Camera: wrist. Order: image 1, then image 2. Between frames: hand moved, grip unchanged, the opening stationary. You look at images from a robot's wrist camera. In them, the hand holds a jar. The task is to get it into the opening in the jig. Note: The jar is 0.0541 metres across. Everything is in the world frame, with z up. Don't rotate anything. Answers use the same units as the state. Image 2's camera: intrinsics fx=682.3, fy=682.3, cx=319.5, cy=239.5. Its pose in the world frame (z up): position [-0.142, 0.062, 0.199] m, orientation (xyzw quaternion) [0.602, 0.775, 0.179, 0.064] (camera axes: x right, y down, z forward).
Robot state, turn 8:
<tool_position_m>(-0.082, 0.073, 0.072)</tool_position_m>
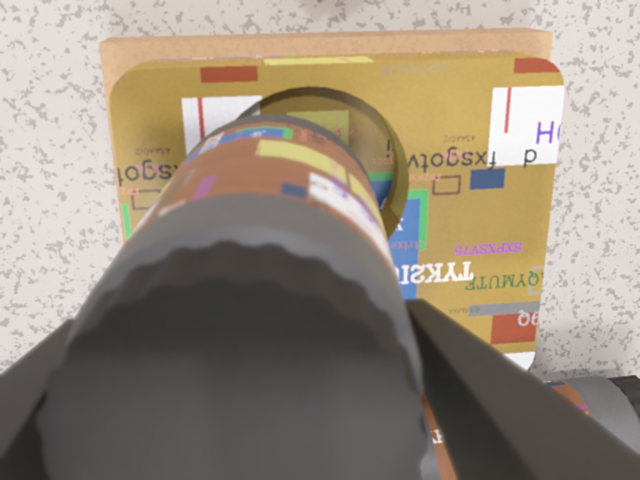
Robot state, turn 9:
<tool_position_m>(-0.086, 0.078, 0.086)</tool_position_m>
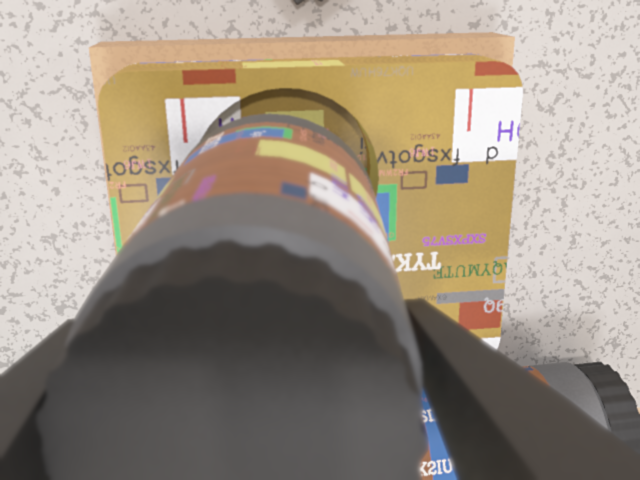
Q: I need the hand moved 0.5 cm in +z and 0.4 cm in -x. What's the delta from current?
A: (-0.004, 0.000, 0.005)
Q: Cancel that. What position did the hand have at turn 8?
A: (-0.082, 0.073, 0.072)
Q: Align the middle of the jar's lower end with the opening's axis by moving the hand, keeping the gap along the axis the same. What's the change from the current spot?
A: (-0.003, 0.004, 0.000)
